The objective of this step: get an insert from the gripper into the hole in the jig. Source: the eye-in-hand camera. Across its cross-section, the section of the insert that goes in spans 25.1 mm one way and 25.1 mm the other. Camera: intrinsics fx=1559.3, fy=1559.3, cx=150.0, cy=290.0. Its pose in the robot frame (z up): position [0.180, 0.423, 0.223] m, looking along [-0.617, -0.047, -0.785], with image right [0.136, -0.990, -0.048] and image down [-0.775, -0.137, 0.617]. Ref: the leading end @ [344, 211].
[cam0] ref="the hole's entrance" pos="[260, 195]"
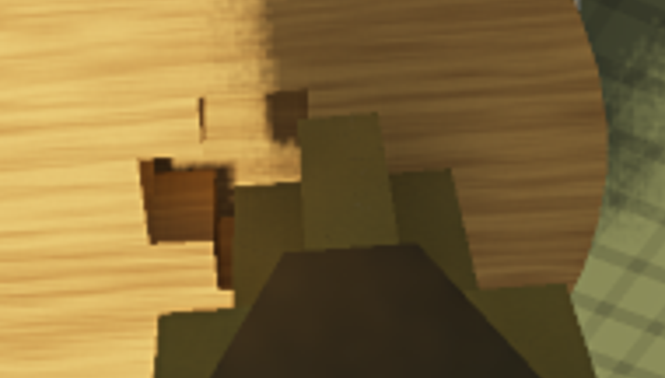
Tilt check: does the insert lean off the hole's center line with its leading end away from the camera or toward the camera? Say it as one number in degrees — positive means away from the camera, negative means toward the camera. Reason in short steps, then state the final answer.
If it were straight, the insert would be seen about 35° from end-on
It's seen about 29° from end-on
Its back end leans 35 - 29 = 6° toward the camera, so its leading end points away from the camera
Answer: +6

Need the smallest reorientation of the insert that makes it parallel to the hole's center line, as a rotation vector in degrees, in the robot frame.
[1, -6, 0]

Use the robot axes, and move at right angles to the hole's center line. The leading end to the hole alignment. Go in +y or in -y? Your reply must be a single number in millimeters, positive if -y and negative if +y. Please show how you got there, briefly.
Move right ≈ -9.9 mm, along [0.23, -0.97, 0.00]
Move away from the camera ≈ 0.1 mm, along [-0.97, -0.23, 0.00]
y: -9.9 × -0.97 + 0.1 × -0.23 = 9.6 mm
Answer: -9.6

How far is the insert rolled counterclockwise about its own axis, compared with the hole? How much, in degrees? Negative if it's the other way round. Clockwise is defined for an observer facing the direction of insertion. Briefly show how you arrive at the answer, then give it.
Across its leading end, its midline runs from [238, 220] to [451, 203]
Matched to the hole, that would run from [238, 218] to [451, 204]
So it's rolled about 1° counterclockwise
Answer: +1

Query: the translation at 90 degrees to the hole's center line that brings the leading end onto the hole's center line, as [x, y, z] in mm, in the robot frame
[-2.4, 9.6, 0.0]

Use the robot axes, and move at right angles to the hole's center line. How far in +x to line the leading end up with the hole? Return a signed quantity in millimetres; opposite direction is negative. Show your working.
Move right ≈ -9.9 mm, along [0.23, -0.97, 0.00]
Move away from the camera ≈ 0.1 mm, along [-0.97, -0.23, 0.00]
x: -9.9 × 0.23 + 0.1 × -0.97 = -2.4 mm
Answer: -2.4

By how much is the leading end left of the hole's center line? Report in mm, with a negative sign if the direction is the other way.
-9.9

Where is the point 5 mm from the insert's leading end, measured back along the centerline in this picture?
[346, 232]

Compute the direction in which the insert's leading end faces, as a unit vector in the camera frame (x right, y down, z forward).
[0.06, -0.53, 0.85]

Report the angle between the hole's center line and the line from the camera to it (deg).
35 degrees

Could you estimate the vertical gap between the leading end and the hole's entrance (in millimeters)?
4.5 mm

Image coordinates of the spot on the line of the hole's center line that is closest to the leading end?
[260, 216]

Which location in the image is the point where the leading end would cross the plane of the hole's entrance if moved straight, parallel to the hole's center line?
[342, 190]

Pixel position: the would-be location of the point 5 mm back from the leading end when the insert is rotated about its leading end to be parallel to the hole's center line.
[346, 236]

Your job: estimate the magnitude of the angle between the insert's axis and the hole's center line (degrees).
6 degrees
